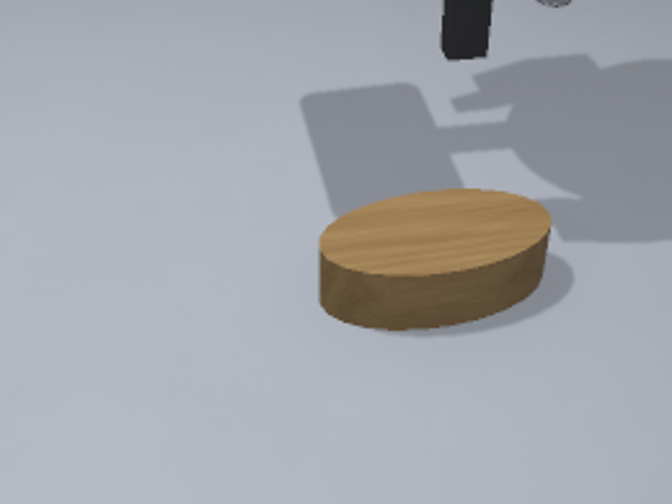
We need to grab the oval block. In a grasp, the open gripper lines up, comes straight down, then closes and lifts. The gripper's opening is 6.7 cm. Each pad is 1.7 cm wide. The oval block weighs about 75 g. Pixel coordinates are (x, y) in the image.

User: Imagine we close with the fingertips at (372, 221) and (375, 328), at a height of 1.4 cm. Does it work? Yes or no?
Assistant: Yes
